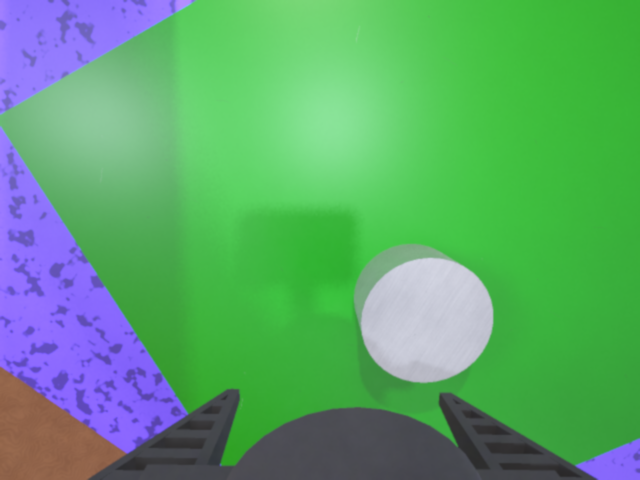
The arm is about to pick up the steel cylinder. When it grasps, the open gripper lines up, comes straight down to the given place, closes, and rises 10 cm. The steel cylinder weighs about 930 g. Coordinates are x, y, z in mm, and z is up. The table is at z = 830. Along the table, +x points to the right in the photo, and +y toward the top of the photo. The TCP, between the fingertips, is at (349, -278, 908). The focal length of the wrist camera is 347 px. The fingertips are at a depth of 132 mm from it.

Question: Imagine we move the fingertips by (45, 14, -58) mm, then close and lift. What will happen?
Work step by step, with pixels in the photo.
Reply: Open fingertips: (346, 305) and (486, 307)
Their height above the table: 20 mm
Way in: clear.
The fingers overlap it by 15 mm from their tips.
Width at the pads: 65 mm
Once gripped, the pads press on it head-on.
Weight: about 930 g
Center of mass: (417, 308), 2 mm horizontally from the middle of where it's gripped
The pads can hold that.
Answer: It's held firmly, and lifts cleanly.
